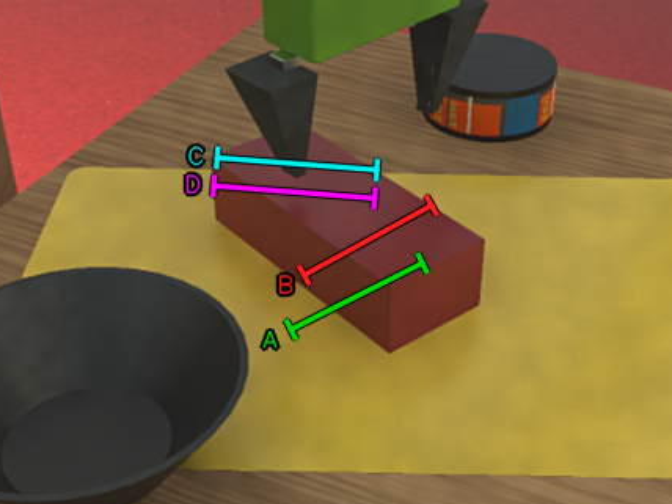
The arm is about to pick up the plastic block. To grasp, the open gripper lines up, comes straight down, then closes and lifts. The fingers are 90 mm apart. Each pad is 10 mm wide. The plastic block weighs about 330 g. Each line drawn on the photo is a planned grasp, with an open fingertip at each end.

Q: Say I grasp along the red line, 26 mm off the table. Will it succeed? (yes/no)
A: yes
